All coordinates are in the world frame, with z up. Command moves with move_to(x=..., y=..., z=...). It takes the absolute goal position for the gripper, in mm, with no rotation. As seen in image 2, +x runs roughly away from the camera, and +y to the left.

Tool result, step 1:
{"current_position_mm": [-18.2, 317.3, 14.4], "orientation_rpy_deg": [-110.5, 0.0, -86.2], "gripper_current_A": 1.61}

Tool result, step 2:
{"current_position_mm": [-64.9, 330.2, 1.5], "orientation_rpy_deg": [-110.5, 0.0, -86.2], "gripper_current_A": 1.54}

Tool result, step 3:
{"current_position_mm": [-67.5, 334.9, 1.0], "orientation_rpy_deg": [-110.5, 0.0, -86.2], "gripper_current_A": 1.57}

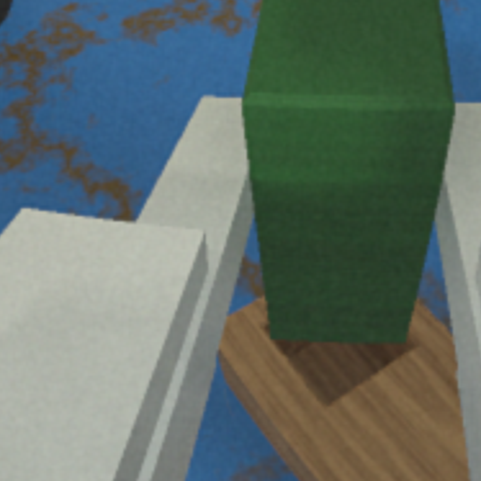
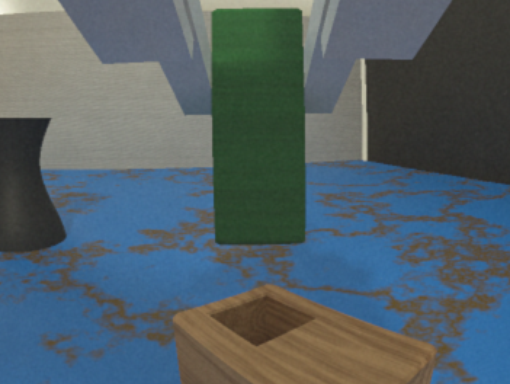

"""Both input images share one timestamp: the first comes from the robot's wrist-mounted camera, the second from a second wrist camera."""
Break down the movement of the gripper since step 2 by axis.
[-2.6, 4.7, -0.5]

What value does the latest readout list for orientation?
[-110.5, 0.0, -86.2]

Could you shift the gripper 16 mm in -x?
move_to(x=-83.5, y=334.9, z=1.0)
